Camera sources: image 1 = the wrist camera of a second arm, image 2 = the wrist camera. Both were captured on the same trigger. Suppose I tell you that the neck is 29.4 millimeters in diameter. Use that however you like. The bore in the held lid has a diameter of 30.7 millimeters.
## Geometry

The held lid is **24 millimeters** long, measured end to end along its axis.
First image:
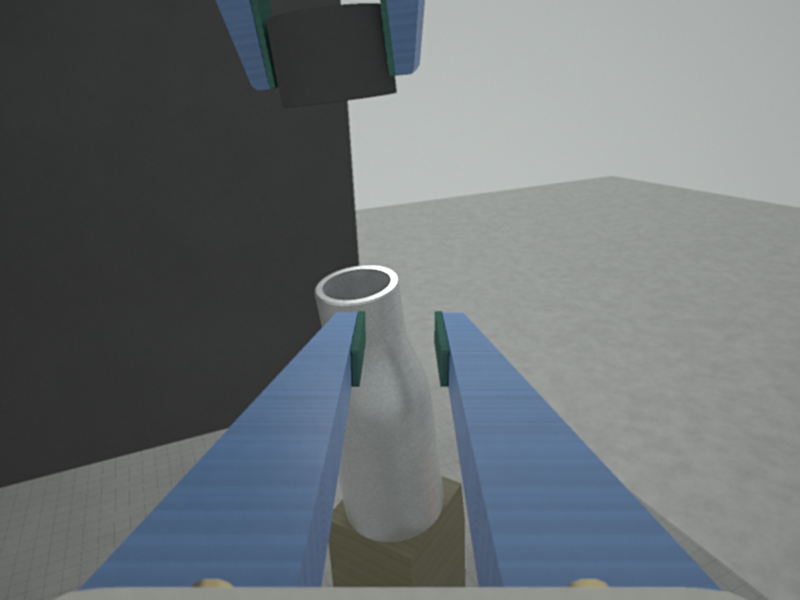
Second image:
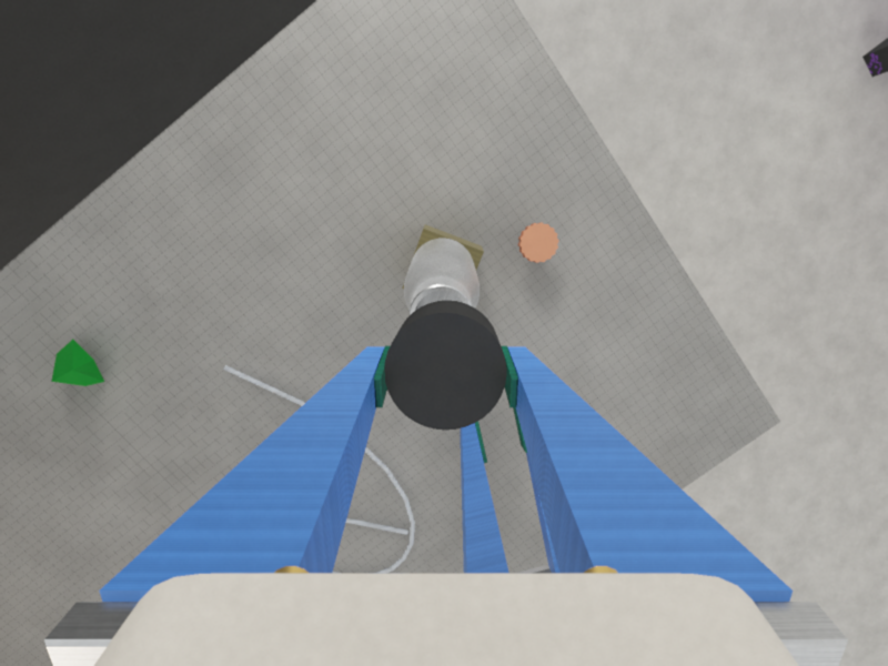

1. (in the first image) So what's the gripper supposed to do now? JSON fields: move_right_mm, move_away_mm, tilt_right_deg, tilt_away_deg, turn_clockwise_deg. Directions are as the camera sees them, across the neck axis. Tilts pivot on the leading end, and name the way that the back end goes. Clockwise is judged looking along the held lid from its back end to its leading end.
{"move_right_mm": -4.5, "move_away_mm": -4.6, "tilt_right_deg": -1, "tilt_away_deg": -7, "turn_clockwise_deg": 0}
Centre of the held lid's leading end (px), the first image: (340, 100)
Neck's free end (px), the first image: (356, 283)
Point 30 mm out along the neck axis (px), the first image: (342, 200)
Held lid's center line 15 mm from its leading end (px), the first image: (332, 46)
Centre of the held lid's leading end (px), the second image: (447, 351)
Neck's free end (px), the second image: (440, 316)
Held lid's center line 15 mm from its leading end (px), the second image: (446, 364)
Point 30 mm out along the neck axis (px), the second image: (440, 338)
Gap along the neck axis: 59.6 mm
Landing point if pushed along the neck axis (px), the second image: (446, 304)
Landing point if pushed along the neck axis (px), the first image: (368, 275)

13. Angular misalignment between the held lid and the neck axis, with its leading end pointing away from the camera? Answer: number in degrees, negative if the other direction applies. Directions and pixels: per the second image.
7

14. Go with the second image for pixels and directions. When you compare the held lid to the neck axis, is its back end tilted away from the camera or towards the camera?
Towards

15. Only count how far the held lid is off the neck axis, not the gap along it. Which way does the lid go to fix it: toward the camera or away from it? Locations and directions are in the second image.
Away from the camera, 5.9 mm.
